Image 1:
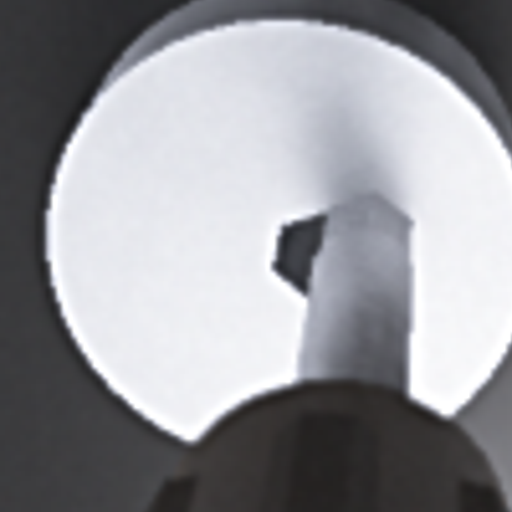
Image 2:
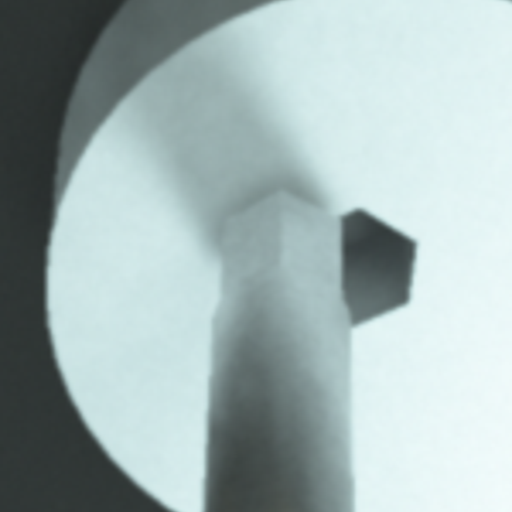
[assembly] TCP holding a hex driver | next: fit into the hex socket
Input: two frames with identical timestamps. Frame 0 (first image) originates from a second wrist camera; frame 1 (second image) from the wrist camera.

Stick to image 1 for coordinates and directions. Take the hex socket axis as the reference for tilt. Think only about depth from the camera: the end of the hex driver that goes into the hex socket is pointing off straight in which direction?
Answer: Away from the camera
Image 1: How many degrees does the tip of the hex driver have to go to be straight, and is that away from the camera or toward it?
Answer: 2°, toward the camera
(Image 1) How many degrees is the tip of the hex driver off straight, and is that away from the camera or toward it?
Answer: 2°, away from the camera
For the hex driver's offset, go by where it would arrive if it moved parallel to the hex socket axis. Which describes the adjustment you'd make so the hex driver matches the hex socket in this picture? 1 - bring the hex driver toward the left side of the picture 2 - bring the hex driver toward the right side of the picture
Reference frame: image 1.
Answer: 1
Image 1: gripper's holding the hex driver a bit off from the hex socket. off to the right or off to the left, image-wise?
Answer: to the right
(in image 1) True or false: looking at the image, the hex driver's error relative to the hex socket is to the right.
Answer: True
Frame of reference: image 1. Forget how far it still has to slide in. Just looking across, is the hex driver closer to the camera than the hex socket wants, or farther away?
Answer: closer
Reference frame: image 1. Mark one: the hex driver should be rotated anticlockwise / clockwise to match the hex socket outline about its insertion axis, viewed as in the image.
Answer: clockwise
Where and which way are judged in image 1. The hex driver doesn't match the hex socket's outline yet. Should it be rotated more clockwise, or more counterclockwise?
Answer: It should be rotated more clockwise.
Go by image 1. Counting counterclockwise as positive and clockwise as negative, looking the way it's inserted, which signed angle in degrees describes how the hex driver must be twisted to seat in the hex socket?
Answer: -5°
